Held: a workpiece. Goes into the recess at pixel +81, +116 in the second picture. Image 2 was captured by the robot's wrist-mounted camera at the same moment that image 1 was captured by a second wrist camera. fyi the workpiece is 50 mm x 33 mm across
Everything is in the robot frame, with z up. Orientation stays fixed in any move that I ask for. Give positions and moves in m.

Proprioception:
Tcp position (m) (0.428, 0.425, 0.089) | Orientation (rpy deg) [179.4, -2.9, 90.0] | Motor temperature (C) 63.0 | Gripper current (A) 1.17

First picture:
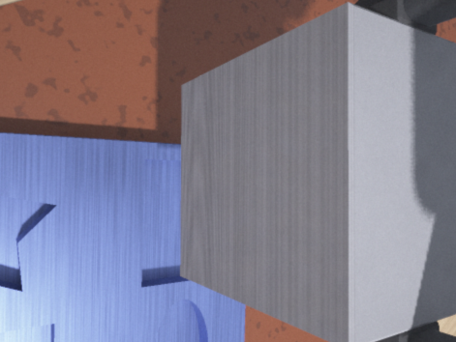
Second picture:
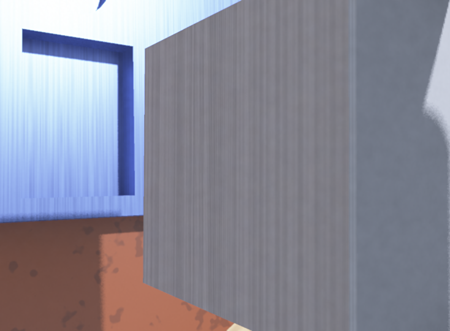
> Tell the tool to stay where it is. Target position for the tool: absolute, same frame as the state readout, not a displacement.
(0.428, 0.425, 0.089)
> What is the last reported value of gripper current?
1.17 A
